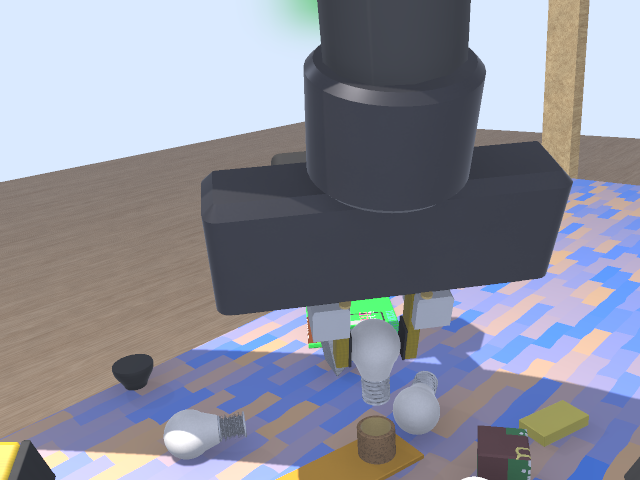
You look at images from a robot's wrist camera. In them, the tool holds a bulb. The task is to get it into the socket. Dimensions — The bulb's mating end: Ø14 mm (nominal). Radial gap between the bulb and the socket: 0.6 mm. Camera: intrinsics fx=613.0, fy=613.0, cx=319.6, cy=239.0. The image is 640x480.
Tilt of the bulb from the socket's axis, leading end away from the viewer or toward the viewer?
away
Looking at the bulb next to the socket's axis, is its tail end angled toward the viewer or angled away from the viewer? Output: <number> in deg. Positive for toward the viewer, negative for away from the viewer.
+3
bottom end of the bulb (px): (376, 397)
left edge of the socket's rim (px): (360, 426)
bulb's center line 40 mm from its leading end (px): (373, 325)
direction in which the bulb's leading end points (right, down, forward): [0.07, 0.93, 0.37]
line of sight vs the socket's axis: 54 deg
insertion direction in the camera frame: [0.07, 0.95, 0.32]
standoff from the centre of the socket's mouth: 16.3 mm
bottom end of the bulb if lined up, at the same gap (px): (374, 397)
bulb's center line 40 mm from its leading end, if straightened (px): (373, 323)
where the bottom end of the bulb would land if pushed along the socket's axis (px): (377, 426)
